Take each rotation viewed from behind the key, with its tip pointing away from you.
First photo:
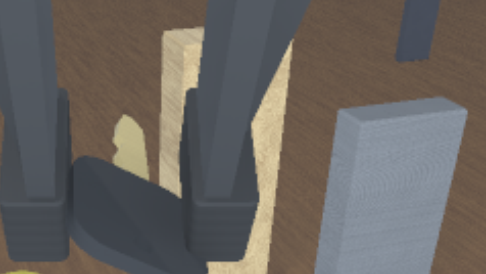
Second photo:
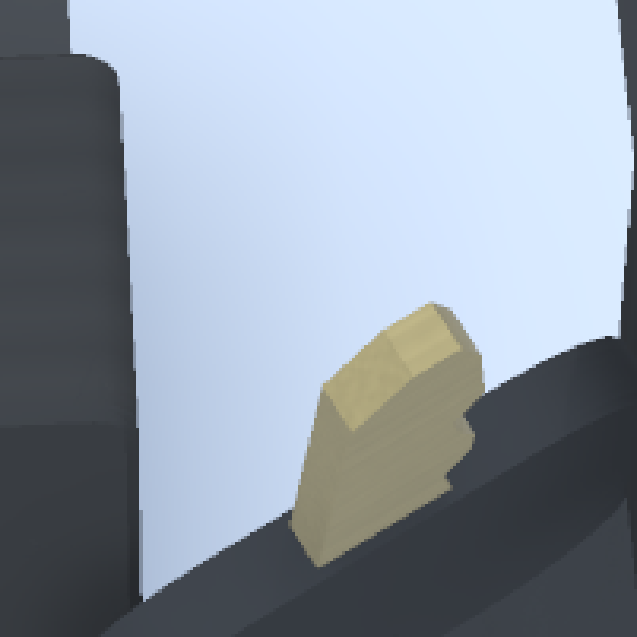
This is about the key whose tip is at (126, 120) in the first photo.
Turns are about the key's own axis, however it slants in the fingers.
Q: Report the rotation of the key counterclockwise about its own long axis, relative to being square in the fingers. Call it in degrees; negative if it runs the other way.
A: -29
